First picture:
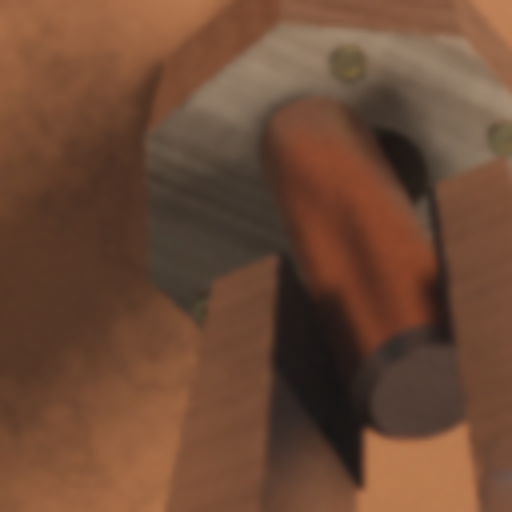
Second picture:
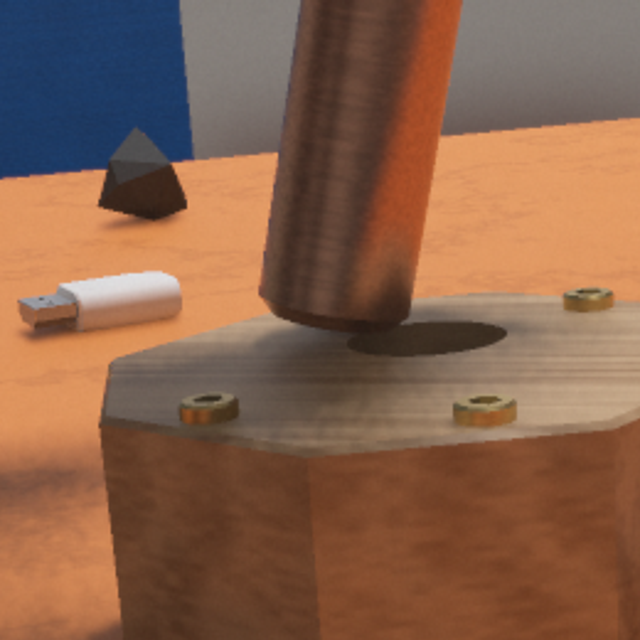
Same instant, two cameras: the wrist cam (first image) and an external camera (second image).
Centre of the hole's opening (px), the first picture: (371, 177)
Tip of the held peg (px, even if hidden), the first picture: (311, 142)
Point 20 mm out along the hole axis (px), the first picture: (376, 245)
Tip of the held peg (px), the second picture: (331, 320)
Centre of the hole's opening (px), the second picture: (426, 338)
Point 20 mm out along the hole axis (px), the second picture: (416, 155)
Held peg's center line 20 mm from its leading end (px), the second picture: (359, 142)
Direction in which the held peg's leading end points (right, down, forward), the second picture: [-0.14, 0.94, 0.31]
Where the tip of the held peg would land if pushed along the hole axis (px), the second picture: (332, 335)
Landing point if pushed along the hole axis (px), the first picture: (311, 137)
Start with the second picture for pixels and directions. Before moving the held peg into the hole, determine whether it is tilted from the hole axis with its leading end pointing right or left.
Left
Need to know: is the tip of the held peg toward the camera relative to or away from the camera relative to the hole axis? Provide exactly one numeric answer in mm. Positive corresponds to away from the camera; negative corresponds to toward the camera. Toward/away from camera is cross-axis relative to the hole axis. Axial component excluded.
5.3
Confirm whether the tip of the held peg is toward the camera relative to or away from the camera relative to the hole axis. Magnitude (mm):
Away, 5.3 mm
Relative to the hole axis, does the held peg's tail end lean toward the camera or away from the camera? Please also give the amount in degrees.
Away, 2.1°
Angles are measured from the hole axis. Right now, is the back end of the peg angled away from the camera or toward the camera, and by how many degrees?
Away from the camera, 2.1 degrees
